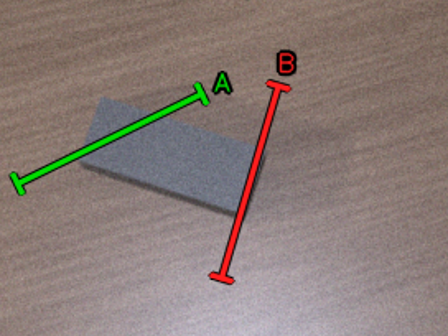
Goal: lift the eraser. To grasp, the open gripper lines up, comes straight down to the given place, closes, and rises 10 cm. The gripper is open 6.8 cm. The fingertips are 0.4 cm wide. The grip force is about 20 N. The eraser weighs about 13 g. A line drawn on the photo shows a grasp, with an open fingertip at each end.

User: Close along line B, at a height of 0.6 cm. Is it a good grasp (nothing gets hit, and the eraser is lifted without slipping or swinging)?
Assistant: Yes
